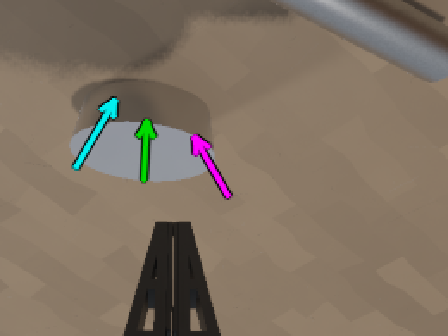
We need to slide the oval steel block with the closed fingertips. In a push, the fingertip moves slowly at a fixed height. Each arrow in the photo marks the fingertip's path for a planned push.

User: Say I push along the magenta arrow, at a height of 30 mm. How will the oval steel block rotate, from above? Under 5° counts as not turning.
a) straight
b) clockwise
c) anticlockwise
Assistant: c
